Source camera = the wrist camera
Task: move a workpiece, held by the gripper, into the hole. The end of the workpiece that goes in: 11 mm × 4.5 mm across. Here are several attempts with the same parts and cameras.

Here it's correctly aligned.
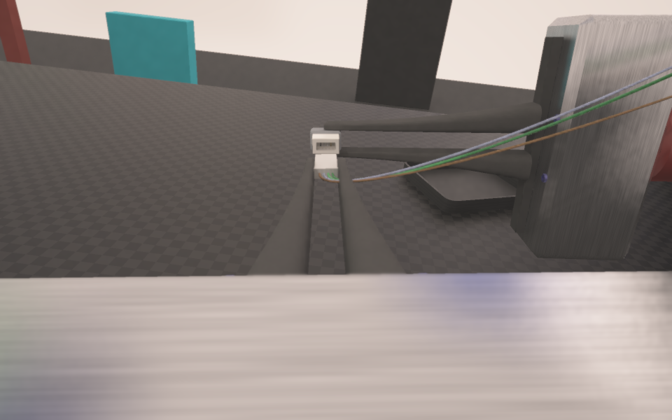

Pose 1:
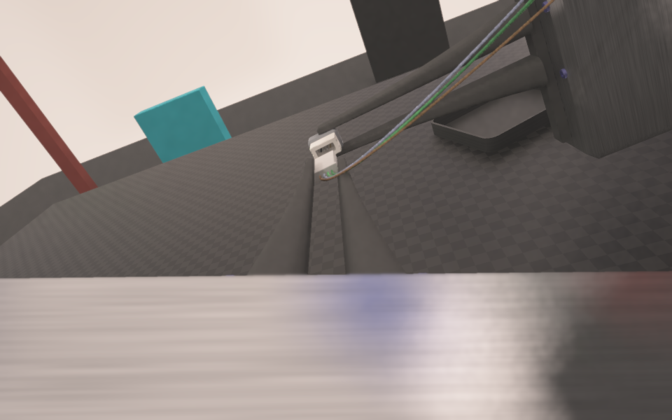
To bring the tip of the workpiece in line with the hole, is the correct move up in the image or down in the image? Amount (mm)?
down, 0.1 mm

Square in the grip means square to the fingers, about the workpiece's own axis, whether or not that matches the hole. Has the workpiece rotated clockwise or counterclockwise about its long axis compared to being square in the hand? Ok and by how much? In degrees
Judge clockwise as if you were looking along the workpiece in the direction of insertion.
counterclockwise, 27°

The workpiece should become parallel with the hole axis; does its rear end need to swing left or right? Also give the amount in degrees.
0°

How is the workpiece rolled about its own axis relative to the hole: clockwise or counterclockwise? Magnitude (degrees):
0°

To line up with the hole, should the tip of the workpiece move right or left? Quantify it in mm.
right, 0.1 mm

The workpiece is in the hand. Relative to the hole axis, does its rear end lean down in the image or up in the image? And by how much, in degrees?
0°
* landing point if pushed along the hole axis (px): (325, 150)

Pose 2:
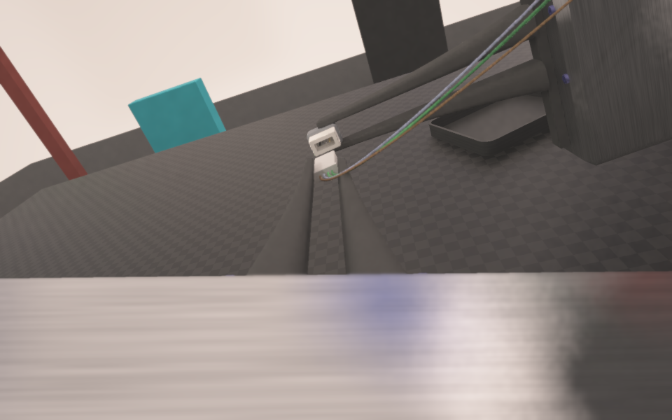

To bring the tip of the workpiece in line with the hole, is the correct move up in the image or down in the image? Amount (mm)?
up, 3.4 mm

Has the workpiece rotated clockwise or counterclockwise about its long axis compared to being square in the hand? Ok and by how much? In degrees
counterclockwise, 24°

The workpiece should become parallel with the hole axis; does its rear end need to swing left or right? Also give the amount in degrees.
0°

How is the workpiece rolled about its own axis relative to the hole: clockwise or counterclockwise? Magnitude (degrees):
counterclockwise, 1°

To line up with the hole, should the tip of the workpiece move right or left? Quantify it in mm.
left, 0.6 mm

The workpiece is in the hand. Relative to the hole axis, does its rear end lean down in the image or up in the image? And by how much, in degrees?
0°
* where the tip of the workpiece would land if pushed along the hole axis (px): (325, 150)

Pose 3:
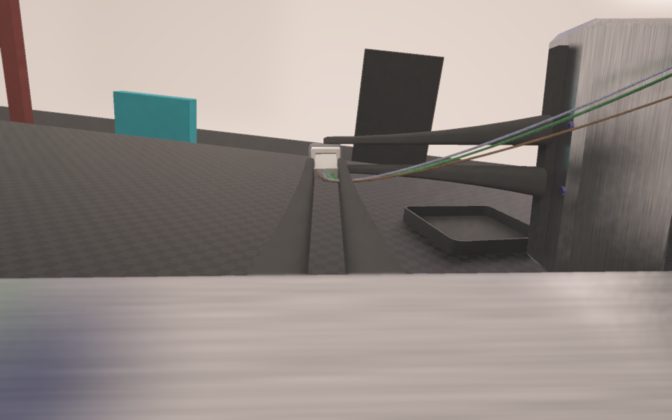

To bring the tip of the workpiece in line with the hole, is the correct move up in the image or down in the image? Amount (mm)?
down, 0.1 mm

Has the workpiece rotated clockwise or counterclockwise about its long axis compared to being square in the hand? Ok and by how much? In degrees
0°

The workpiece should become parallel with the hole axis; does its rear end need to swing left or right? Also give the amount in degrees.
right, 1°

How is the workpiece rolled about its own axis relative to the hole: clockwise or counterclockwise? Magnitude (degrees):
counterclockwise, 1°

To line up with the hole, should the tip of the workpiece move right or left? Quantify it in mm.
0.0 mm

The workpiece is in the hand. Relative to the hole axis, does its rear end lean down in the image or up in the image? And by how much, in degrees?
down, 11°
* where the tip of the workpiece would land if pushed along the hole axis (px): (325, 157)

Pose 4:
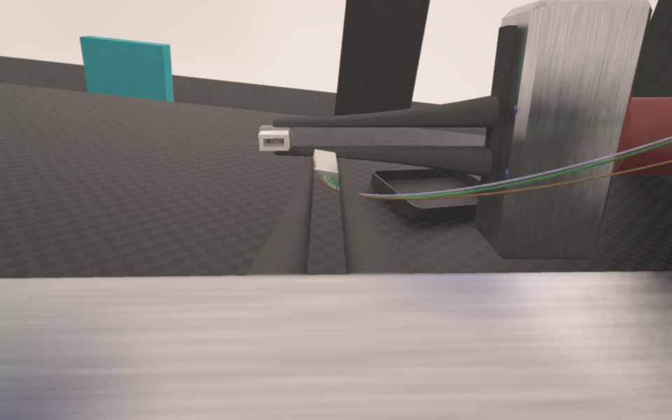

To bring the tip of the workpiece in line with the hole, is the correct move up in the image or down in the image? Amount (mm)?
up, 4.5 mm

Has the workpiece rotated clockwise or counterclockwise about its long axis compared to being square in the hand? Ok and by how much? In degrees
clockwise, 11°

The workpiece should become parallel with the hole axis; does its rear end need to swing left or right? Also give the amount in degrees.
right, 1°

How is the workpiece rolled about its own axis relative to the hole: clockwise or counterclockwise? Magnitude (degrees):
clockwise, 11°

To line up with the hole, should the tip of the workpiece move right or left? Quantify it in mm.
left, 26.8 mm

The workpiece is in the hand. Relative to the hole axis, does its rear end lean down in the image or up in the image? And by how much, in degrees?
down, 10°
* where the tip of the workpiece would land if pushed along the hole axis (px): (323, 150)

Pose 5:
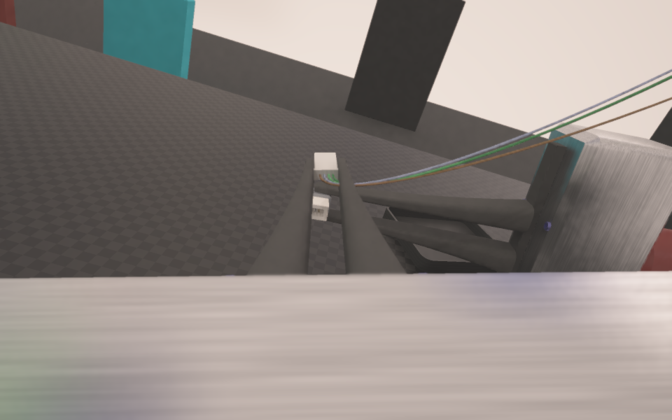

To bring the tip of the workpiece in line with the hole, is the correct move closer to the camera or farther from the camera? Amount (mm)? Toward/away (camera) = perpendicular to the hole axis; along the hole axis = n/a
farther, 32.4 mm

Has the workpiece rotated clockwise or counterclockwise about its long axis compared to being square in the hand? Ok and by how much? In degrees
0°

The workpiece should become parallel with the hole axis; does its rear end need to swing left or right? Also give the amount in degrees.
left, 2°

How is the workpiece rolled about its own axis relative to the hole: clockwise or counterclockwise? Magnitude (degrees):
counterclockwise, 10°

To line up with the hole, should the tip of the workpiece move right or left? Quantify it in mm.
left, 5.0 mm

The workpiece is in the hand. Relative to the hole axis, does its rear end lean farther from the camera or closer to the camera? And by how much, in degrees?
farther, 3°
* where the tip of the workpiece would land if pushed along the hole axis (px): (325, 155)

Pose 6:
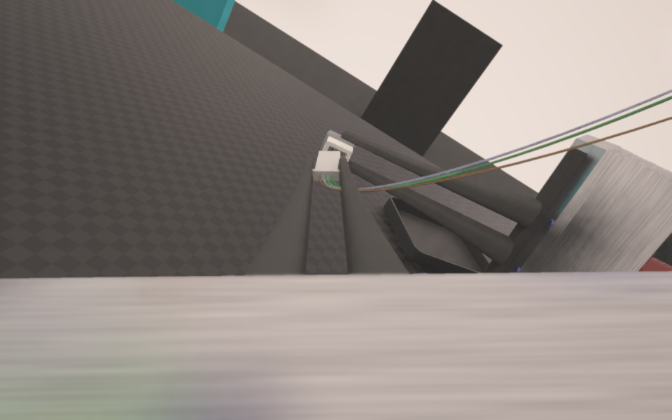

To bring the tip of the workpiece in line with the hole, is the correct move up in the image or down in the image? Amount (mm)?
down, 4.3 mm

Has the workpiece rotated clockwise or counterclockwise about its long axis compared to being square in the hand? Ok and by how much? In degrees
counterclockwise, 1°

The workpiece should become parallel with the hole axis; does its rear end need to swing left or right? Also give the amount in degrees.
0°

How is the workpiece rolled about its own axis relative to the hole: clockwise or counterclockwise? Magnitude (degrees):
counterclockwise, 24°

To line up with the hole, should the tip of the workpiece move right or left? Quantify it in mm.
right, 2.8 mm

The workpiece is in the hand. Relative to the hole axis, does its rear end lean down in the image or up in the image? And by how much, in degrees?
down, 8°
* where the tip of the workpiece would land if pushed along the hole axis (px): (331, 145)

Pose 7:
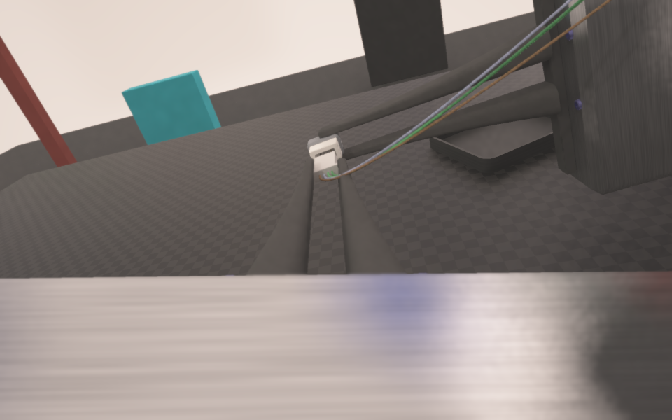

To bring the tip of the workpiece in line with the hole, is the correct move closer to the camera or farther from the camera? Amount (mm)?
0.0 mm

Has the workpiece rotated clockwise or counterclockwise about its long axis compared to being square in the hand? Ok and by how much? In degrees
counterclockwise, 20°

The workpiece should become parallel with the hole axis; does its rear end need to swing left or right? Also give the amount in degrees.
0°

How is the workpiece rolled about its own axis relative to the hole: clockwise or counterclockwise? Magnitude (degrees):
0°

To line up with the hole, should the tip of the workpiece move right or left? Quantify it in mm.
0.0 mm

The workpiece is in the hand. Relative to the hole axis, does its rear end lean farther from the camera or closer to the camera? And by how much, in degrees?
0°
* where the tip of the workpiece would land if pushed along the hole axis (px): (325, 155)
